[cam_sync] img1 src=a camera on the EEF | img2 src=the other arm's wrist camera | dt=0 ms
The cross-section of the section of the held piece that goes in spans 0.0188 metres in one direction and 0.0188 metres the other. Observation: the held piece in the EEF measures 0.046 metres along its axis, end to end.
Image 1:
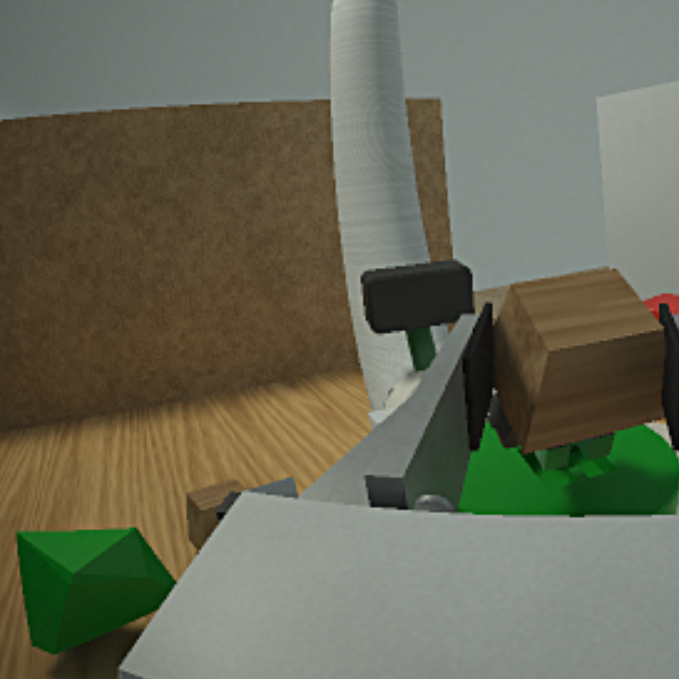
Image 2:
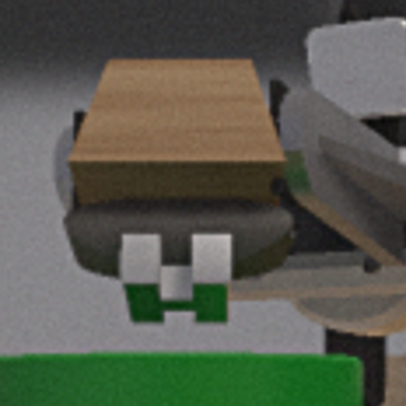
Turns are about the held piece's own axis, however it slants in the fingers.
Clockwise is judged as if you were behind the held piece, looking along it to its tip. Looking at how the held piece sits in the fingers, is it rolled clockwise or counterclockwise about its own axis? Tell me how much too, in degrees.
Counterclockwise, 23 deg

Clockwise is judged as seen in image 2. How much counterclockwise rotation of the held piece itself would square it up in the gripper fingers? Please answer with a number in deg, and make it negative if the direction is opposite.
23

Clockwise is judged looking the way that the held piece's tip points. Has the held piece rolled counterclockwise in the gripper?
Yes

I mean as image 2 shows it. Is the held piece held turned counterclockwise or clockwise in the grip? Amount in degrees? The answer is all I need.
Clockwise, 23 deg

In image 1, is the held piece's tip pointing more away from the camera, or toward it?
Away
